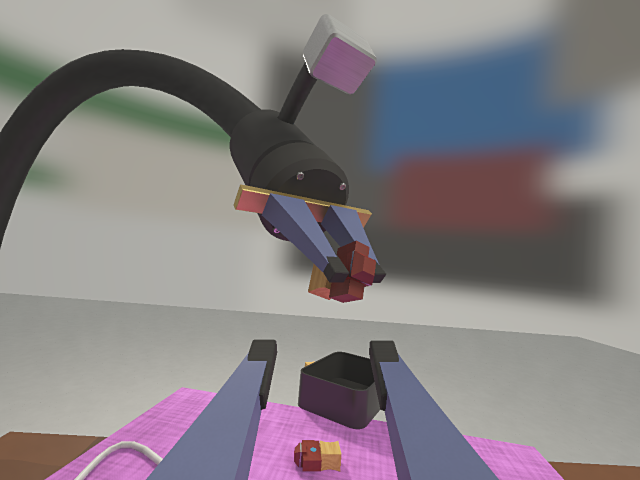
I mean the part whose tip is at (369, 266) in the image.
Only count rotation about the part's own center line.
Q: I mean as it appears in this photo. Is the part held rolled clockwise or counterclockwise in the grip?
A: clockwise
